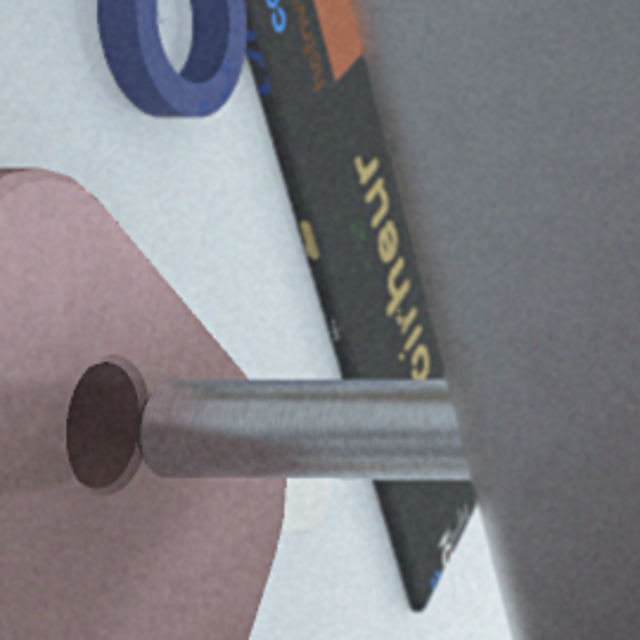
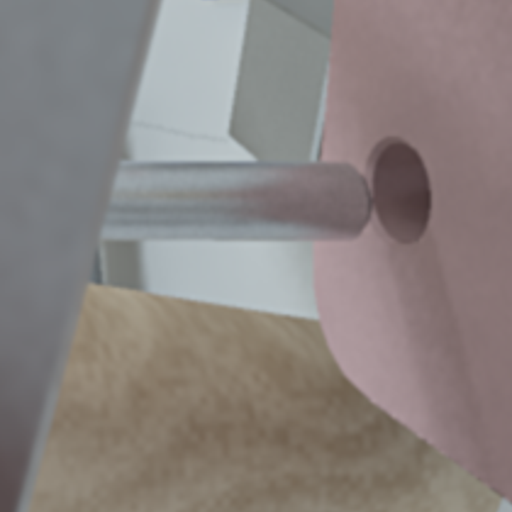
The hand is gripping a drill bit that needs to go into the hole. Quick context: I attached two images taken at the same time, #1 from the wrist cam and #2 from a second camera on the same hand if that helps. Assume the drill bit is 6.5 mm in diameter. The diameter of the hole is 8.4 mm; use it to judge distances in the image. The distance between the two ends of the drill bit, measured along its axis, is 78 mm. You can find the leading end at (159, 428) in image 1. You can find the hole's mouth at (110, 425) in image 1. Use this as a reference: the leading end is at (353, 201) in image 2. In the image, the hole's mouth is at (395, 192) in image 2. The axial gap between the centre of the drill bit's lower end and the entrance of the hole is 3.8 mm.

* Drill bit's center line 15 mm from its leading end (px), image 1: (384, 429)
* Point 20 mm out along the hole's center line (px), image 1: (407, 426)
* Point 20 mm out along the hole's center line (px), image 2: (154, 193)
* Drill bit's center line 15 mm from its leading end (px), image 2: (171, 200)
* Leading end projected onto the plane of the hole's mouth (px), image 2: (399, 201)
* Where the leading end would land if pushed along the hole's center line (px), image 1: (103, 428)

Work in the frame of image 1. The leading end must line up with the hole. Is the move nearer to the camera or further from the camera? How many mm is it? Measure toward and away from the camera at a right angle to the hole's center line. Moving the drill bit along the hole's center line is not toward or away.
Further, 0.8 mm

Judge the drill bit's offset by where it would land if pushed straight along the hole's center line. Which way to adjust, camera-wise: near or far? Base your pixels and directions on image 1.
Far.
